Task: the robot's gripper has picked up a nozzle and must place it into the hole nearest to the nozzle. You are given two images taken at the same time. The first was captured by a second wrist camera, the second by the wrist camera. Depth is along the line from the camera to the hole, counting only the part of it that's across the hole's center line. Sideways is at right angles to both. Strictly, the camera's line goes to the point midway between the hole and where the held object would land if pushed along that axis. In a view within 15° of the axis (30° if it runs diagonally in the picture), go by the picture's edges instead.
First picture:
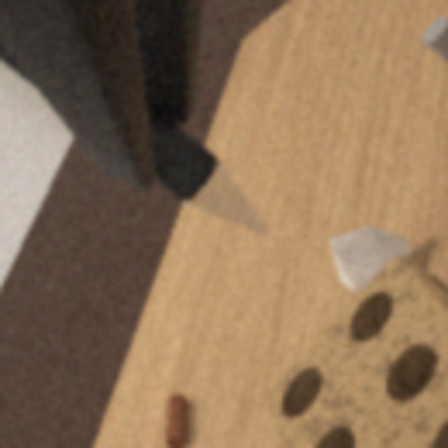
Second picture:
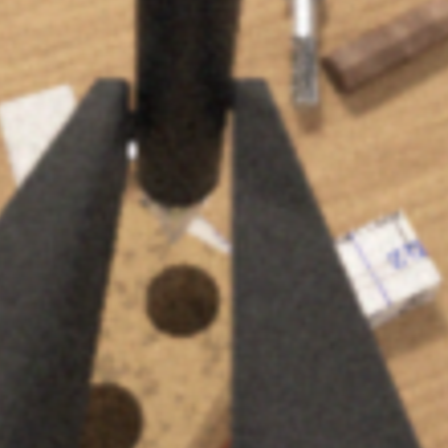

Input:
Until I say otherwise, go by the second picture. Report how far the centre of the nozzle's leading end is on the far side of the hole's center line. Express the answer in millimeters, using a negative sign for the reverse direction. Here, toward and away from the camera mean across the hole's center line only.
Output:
-3.1

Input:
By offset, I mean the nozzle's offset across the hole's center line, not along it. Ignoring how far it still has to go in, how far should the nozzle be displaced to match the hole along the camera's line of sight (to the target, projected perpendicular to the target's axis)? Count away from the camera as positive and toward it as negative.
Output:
+3.1 mm

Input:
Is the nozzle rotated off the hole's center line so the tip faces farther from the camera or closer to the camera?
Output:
closer

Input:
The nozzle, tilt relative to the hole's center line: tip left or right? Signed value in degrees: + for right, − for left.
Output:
-4.9
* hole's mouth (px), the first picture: [370, 316]
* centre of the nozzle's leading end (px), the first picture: [265, 232]
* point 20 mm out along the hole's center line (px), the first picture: [311, 273]
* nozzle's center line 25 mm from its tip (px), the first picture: [175, 159]
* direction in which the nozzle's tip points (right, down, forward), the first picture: [0.75, 0.56, 0.36]
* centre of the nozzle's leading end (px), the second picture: [173, 236]
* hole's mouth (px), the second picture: [182, 300]
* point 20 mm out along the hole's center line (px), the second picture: [177, 259]
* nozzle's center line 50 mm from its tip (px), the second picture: [186, 23]
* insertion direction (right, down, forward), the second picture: [0.00, 0.56, 0.83]
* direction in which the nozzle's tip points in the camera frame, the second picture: [-0.07, 0.63, 0.77]
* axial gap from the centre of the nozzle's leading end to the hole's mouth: 36.7 mm
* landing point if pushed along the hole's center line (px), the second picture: [183, 316]
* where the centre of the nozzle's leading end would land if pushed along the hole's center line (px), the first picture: [379, 316]
